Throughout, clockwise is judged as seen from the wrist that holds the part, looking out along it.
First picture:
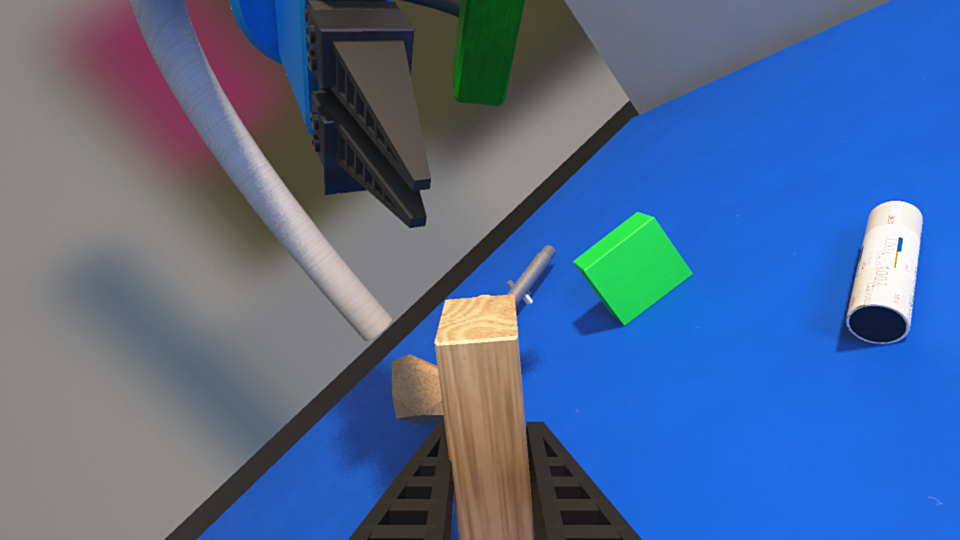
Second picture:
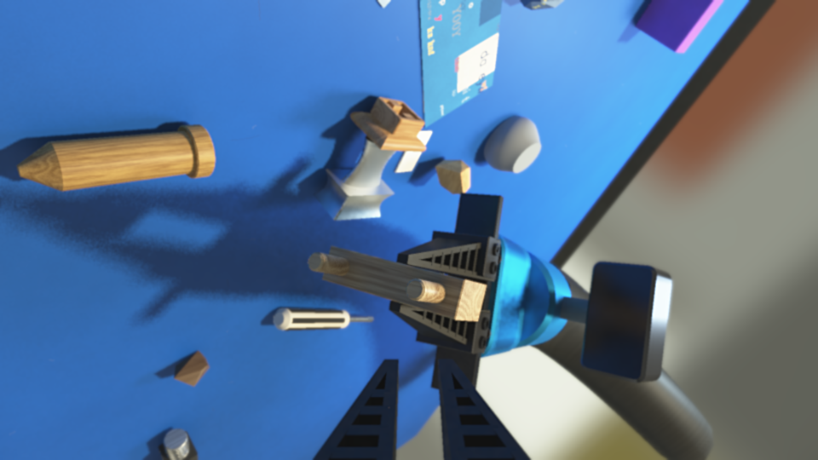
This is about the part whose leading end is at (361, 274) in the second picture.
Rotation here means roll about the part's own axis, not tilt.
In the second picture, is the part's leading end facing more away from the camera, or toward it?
toward
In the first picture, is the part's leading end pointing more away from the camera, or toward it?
away
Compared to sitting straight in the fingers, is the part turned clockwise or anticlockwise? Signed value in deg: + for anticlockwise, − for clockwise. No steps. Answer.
5
